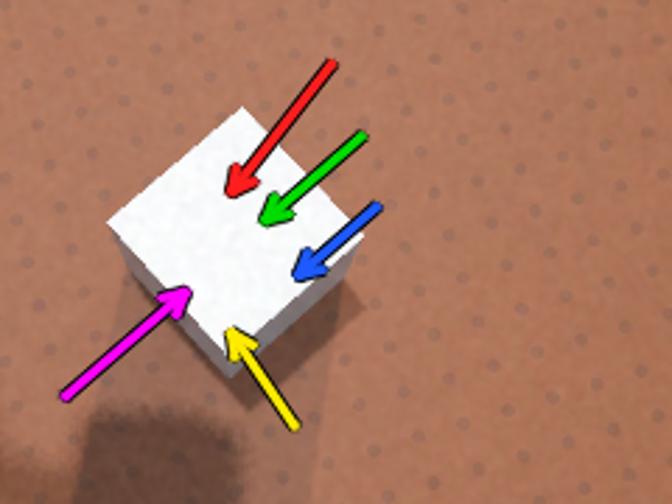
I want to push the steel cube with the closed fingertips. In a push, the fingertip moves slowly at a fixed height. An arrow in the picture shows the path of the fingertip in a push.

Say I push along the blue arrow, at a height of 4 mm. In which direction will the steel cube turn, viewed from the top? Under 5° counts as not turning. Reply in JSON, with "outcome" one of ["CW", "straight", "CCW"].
{"outcome": "CW"}
